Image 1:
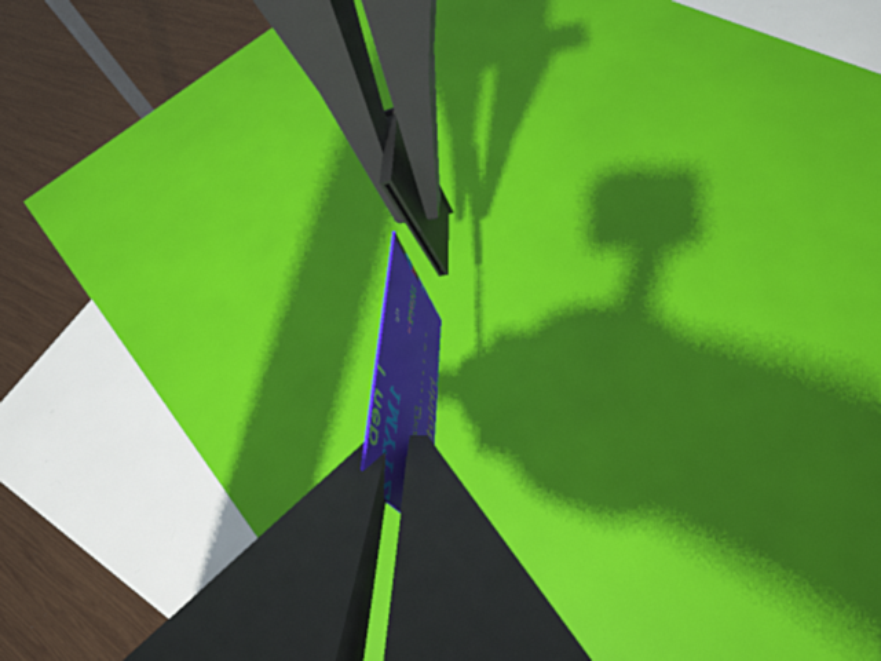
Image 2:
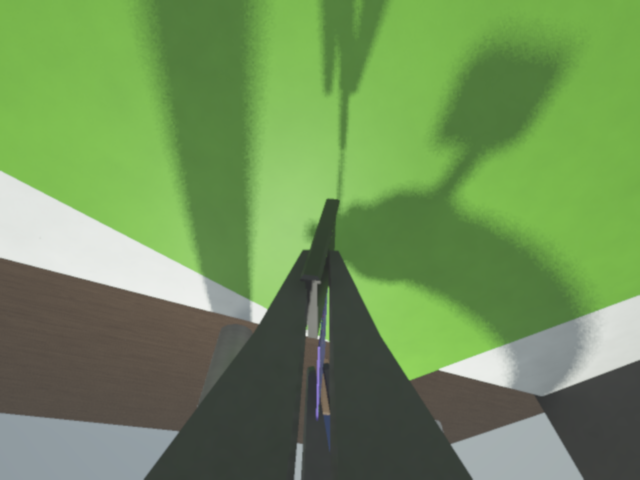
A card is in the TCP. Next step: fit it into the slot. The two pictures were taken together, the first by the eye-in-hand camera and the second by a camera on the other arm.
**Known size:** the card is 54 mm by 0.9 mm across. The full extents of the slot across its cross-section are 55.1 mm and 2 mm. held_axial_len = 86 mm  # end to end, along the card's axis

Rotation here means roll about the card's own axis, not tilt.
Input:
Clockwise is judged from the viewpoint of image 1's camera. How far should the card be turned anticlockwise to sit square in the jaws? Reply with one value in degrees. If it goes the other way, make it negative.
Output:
-19
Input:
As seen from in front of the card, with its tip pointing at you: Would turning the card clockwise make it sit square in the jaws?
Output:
no
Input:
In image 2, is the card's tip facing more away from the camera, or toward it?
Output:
toward
